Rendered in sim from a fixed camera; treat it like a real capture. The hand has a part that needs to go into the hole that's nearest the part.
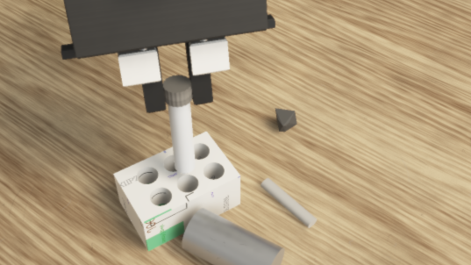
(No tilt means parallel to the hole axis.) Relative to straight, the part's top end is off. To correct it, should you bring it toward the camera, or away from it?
toward
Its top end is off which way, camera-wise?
Away from the camera.
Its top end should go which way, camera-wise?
Toward the camera.
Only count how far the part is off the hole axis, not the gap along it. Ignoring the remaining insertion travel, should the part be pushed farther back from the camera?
No.
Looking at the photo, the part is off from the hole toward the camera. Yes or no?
No
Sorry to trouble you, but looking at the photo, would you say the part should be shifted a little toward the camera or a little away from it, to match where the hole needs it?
toward
